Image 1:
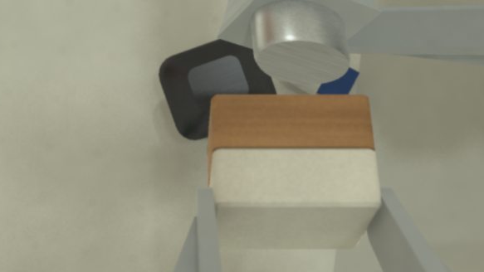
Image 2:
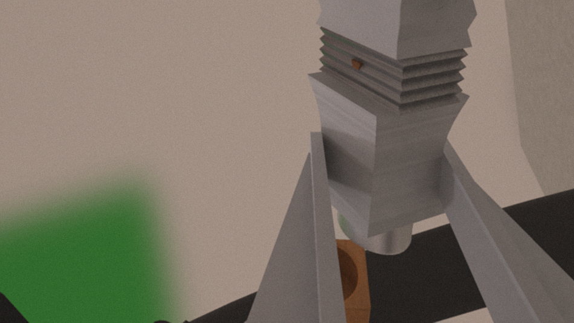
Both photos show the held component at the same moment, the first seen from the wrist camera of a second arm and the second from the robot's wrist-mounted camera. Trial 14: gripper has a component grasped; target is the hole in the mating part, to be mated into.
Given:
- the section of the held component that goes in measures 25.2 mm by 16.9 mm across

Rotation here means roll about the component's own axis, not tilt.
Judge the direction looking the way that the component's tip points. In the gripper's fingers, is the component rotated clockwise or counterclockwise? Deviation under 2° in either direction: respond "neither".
counterclockwise

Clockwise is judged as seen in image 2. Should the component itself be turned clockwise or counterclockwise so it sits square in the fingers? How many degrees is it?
clockwise, 26.8°

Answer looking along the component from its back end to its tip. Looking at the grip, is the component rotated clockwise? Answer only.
no
